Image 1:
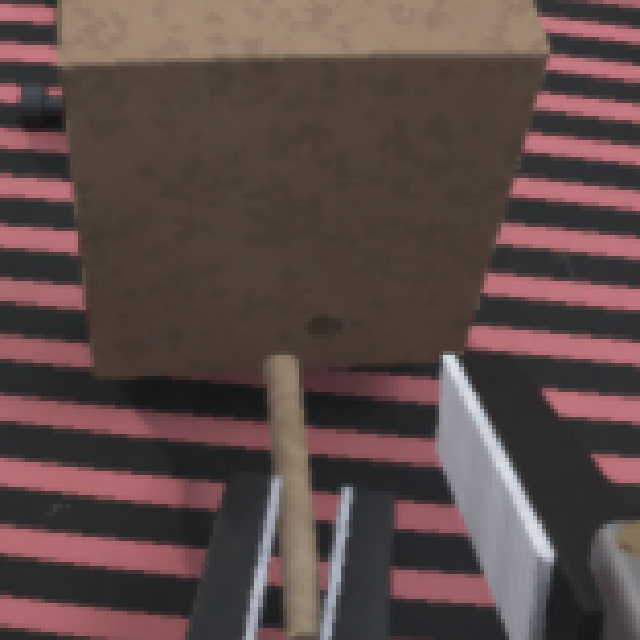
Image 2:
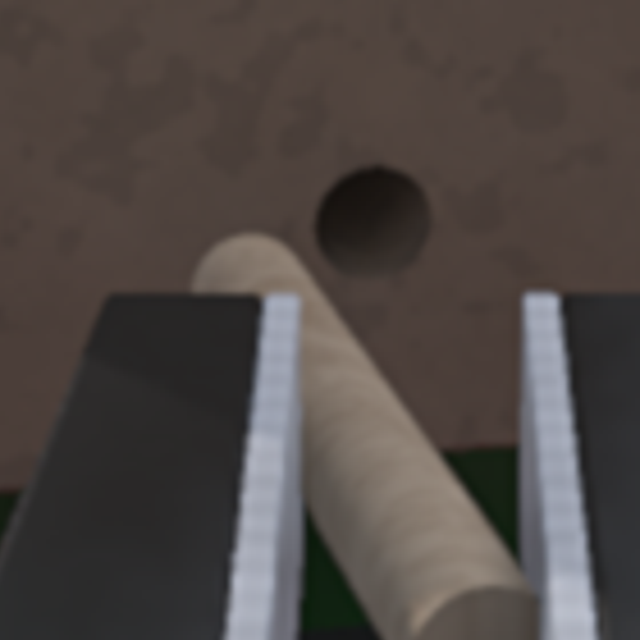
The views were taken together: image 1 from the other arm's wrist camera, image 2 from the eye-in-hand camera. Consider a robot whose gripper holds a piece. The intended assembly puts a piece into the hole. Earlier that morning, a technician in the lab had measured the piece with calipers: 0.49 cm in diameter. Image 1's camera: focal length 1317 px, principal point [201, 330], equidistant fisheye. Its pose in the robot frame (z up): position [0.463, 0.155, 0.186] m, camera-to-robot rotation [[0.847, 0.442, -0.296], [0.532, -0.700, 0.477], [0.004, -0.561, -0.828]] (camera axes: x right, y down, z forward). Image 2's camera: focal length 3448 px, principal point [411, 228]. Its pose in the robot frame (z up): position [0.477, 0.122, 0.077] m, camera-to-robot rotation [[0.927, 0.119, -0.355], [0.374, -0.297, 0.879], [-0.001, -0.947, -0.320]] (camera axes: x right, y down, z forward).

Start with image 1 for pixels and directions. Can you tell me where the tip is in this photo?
[281, 364]
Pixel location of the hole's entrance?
[323, 327]
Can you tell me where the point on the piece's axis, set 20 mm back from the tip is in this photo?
[292, 484]
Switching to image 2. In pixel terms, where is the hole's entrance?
[373, 223]
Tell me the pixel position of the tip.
[248, 290]
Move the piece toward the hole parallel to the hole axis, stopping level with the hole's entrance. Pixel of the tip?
[224, 248]
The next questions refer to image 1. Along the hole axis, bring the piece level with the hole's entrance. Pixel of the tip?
[277, 331]
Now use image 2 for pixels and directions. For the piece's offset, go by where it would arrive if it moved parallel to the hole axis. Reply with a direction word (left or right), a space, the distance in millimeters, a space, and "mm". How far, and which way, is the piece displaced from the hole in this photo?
left 6.7 mm
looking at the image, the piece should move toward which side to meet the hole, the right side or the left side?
the right side
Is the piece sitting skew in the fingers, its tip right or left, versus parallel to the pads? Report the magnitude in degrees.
left, 12°
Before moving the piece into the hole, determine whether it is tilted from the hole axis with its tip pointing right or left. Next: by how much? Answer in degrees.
right, 1°
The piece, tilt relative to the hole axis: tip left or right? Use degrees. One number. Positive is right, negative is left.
1
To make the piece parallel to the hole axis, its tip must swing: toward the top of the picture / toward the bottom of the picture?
up
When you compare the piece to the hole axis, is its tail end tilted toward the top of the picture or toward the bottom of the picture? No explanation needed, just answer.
up
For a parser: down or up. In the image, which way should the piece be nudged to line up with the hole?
up
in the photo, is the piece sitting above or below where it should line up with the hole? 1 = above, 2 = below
2
